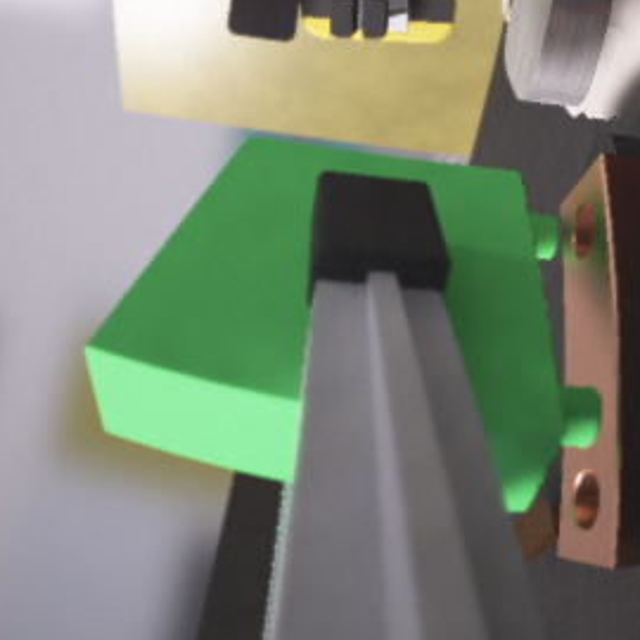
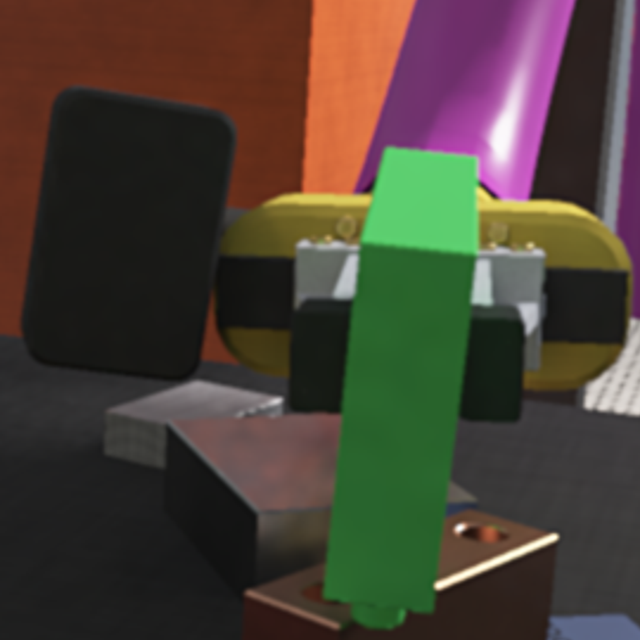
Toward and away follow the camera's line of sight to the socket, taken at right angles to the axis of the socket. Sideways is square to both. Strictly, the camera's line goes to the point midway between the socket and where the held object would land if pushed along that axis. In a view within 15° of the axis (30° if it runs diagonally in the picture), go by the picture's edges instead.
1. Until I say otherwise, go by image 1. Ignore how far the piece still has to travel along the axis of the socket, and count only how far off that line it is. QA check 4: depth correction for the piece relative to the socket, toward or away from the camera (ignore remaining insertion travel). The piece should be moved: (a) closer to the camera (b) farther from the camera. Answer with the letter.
a
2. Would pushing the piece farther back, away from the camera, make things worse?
Yes
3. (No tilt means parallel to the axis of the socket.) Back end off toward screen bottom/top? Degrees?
Toward screen top, 2°
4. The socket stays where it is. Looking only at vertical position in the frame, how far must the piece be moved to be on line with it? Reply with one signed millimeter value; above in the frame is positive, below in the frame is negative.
-7.7 mm
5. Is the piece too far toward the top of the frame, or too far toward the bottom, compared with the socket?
Too far toward the top
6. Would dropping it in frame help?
Yes
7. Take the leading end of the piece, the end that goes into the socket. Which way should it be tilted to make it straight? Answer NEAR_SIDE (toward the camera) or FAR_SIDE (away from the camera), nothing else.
FAR_SIDE
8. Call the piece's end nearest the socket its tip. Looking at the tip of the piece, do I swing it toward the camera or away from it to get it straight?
Away
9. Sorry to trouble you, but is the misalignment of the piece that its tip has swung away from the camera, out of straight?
No
